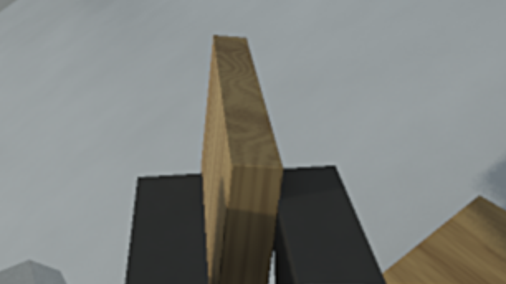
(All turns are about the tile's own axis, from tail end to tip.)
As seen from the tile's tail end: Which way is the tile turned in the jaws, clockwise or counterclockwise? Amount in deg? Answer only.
8° clockwise

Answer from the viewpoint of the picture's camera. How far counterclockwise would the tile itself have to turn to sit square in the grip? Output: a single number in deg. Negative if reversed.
8
